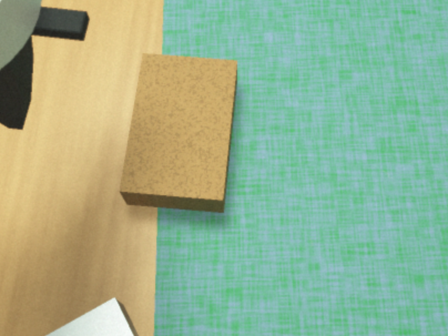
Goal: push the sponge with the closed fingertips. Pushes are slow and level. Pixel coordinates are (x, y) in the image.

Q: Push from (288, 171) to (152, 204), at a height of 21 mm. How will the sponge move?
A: It slides, and turns clockwise by about 35° (seen from above).
